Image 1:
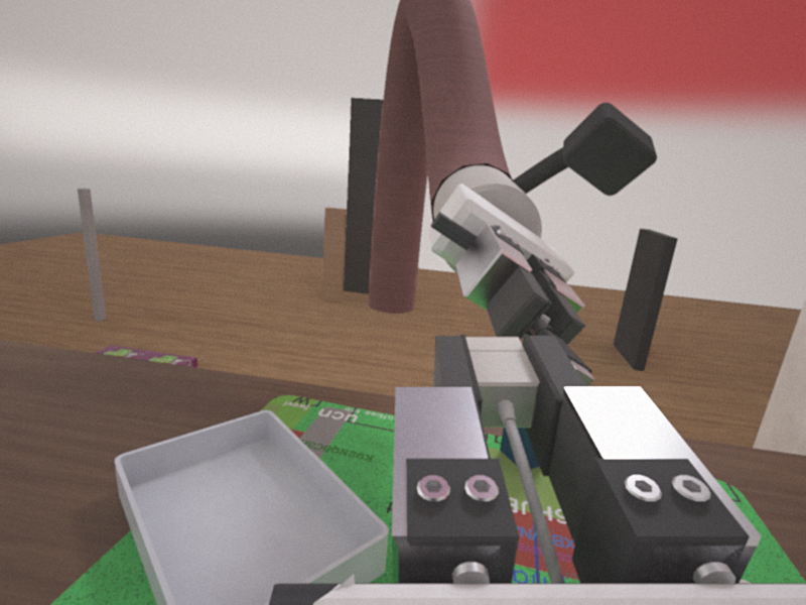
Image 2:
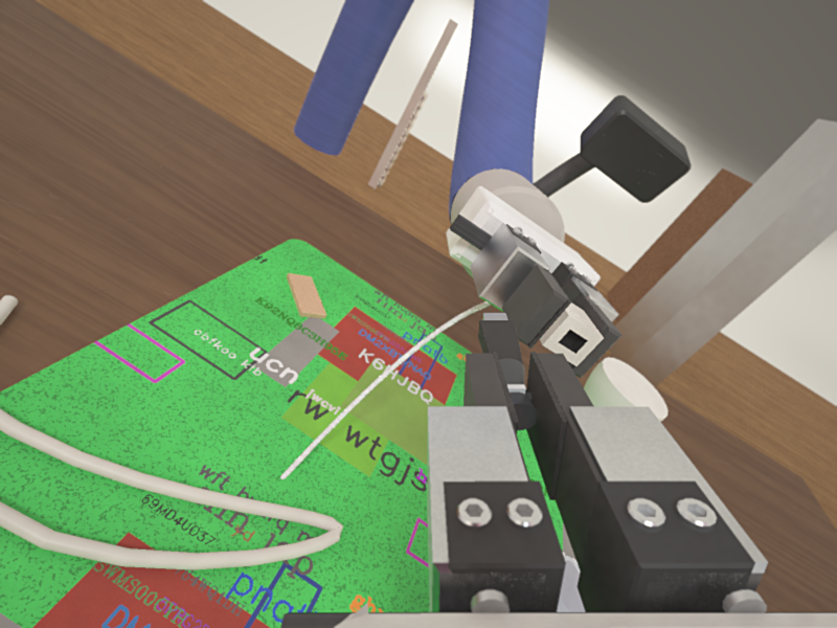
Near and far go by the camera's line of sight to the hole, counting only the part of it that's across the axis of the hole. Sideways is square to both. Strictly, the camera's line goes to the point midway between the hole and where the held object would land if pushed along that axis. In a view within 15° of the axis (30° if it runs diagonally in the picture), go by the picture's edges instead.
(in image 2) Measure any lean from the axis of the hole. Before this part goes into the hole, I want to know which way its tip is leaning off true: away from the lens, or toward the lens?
Toward the lens
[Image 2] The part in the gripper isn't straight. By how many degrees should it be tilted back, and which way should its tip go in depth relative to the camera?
3°, tip away from the camera
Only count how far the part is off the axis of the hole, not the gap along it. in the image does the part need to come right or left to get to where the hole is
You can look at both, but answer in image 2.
right
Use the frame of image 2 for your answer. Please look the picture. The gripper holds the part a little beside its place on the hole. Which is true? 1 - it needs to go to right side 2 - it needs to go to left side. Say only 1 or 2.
1
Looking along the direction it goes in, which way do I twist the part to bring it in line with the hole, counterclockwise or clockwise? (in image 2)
Twist it 33° clockwise.
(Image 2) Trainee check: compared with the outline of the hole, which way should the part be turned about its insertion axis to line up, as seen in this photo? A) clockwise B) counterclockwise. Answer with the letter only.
A
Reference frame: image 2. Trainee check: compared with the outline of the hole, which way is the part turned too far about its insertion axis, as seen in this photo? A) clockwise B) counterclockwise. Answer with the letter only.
B
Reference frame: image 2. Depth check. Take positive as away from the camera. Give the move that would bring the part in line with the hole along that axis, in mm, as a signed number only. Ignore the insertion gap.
+21.9
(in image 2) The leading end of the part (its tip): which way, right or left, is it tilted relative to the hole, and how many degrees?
Right, 3°
